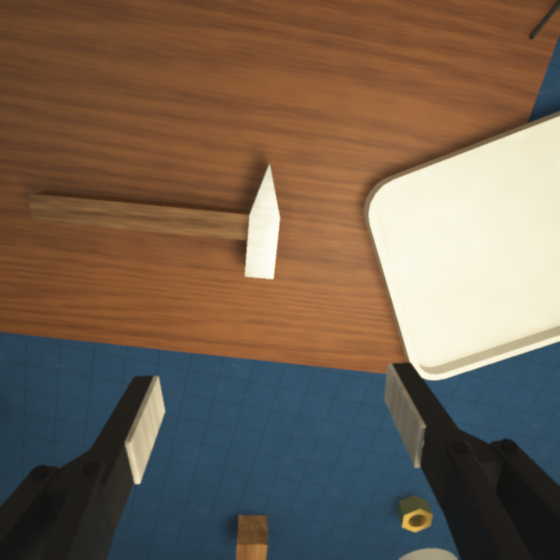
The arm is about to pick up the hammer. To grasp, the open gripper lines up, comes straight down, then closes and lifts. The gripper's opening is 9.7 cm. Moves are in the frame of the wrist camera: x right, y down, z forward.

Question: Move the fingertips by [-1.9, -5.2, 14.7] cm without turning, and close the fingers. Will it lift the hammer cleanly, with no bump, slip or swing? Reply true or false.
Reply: true
